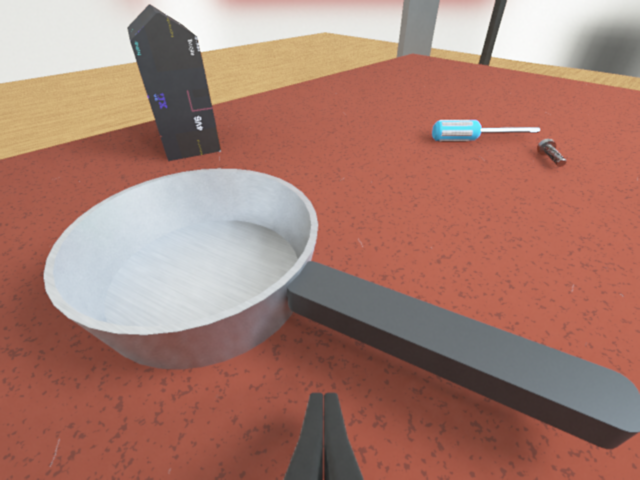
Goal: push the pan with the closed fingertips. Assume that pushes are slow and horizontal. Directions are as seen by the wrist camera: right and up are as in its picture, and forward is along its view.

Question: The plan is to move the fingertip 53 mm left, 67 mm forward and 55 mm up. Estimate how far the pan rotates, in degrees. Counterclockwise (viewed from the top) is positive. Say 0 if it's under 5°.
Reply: 12

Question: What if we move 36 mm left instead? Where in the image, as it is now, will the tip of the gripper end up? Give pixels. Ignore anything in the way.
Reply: [230, 412]

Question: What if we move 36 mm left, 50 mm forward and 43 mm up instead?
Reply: [255, 283]

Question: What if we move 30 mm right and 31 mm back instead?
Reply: [426, 467]

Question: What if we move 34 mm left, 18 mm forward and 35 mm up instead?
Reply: [246, 312]
